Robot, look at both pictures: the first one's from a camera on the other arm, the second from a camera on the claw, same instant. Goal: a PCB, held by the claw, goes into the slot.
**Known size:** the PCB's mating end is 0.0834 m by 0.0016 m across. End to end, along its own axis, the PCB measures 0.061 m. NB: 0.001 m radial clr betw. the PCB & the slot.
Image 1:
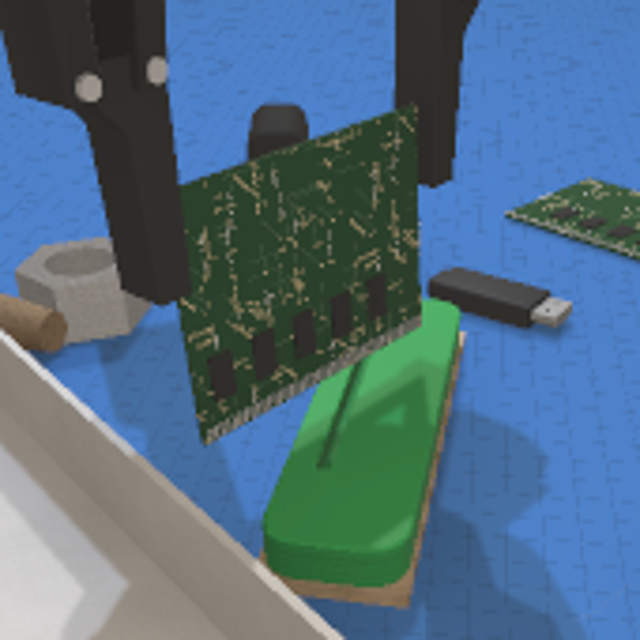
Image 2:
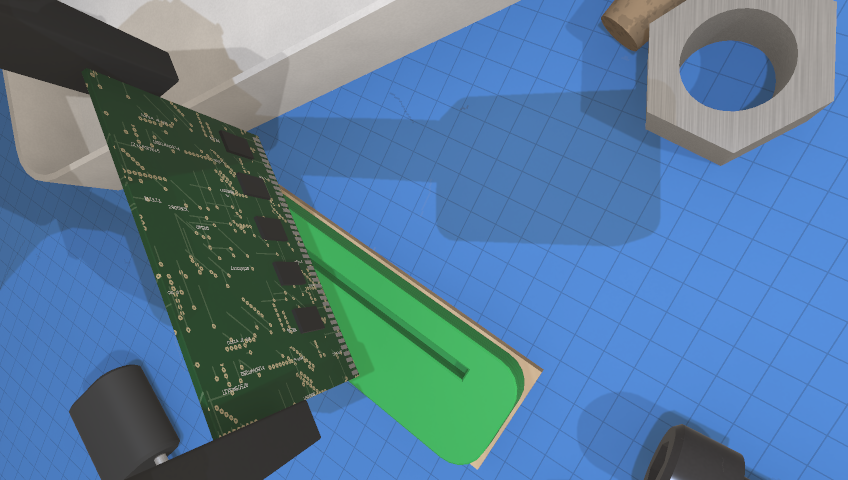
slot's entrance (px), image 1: [352, 384]
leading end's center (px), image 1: [321, 380]
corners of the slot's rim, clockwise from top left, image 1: [371, 317], [383, 317], [329, 468], [314, 467]
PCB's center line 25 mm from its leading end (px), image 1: [313, 290]
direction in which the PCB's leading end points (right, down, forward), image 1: [0.07, 0.82, 0.57]
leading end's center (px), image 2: [304, 251]
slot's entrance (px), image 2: [356, 293]
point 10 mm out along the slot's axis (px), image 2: [340, 296]
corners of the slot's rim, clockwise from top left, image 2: [267, 221], [467, 369], [461, 379], [263, 230]
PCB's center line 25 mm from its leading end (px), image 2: [254, 247]
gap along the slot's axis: 10.7 mm
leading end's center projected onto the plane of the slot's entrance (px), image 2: [323, 251]
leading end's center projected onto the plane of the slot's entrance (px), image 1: [322, 414]

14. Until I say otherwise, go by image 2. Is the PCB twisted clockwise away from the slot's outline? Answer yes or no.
Yes

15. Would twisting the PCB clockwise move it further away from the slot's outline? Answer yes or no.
Yes

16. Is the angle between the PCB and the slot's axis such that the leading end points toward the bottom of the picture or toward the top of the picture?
down

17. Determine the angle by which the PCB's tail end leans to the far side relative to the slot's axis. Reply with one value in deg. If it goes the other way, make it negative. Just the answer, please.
-4

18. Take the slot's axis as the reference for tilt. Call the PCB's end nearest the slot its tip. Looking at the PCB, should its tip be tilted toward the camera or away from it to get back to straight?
toward

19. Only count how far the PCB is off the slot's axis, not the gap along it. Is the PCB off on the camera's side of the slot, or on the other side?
the other side

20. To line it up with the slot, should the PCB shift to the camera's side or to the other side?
the camera's side

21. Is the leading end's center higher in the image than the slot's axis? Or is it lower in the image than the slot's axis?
higher

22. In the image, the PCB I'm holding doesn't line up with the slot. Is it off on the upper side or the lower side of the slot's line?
upper
